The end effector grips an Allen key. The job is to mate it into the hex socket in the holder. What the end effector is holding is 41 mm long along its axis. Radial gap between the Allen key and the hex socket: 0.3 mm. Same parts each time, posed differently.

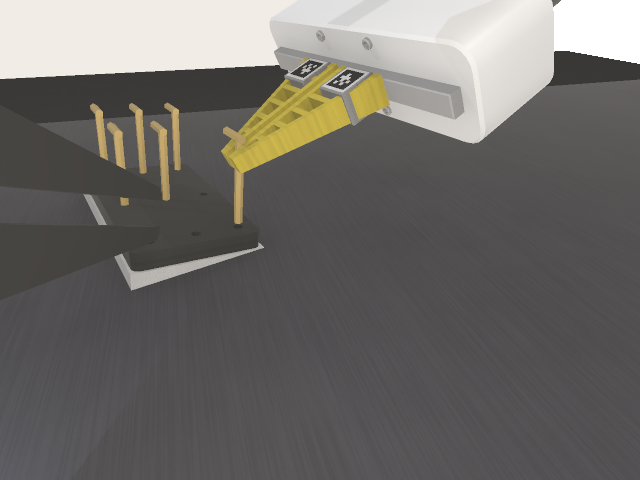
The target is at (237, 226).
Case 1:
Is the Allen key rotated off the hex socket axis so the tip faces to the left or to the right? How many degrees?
0°

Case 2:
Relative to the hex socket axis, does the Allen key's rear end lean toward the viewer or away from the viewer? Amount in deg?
0°

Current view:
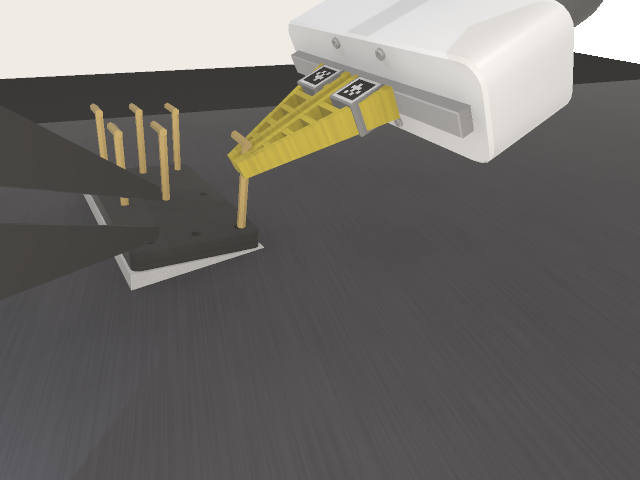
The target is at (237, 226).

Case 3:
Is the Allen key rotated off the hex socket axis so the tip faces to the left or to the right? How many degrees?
left, 2°

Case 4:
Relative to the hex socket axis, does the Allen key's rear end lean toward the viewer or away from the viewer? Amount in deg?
toward, 1°

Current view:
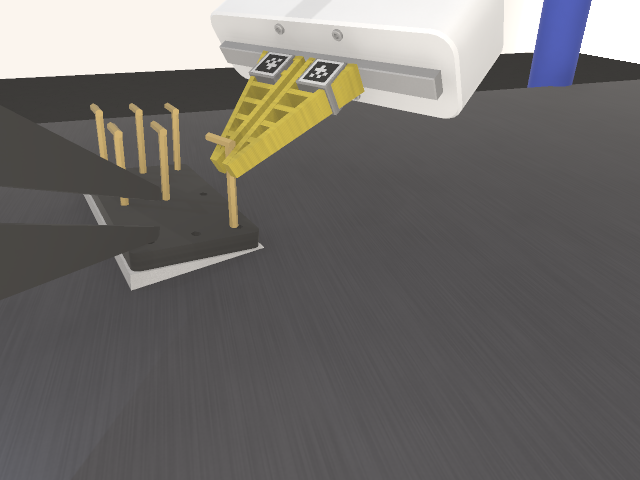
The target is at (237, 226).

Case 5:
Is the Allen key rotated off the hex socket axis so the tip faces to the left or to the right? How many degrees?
right, 4°

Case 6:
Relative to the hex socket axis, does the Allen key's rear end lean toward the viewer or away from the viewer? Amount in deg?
toward, 2°

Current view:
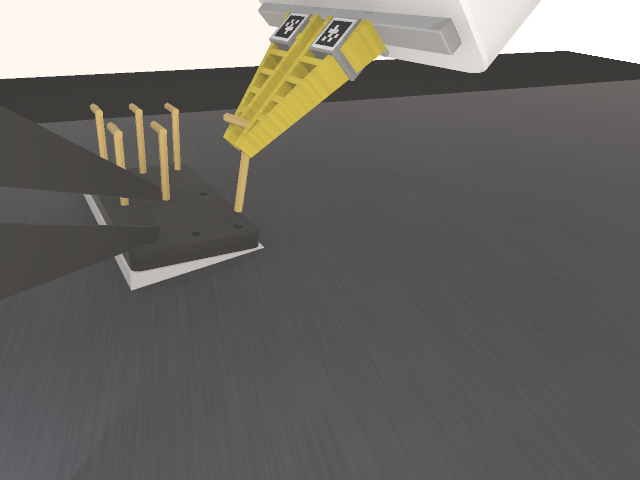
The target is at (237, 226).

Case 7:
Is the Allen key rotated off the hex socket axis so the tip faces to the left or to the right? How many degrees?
left, 6°

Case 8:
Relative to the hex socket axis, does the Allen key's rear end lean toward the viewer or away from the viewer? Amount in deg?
away, 1°

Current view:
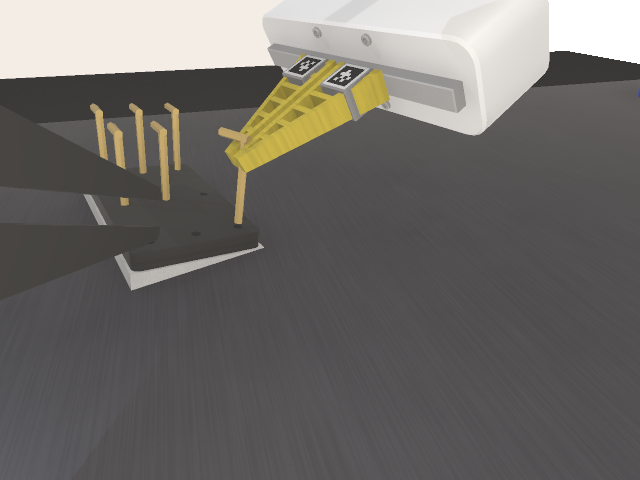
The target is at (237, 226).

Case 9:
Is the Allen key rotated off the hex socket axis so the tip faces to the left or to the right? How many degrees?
left, 3°

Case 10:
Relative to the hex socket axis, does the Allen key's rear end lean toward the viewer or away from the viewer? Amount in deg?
away, 1°

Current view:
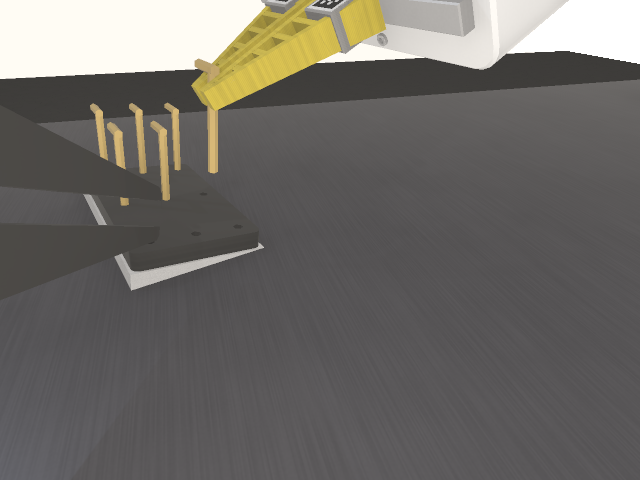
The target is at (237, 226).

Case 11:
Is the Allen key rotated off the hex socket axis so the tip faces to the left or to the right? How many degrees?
0°

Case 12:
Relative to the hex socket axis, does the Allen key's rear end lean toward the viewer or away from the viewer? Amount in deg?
toward, 1°

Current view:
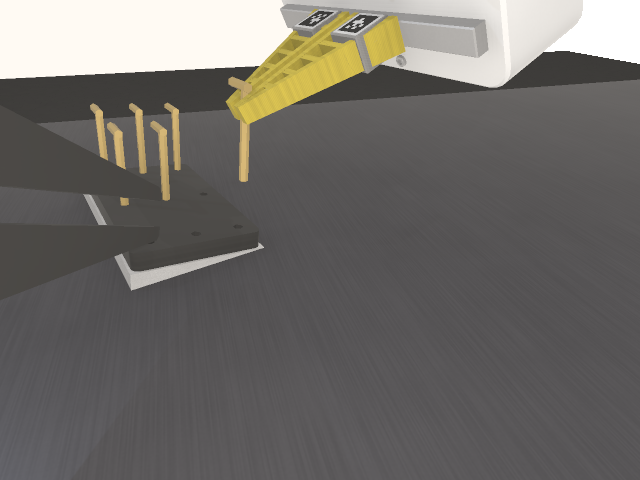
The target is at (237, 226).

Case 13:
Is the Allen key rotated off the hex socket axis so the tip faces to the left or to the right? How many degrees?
0°

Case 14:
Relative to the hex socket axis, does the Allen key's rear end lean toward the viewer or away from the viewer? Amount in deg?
0°
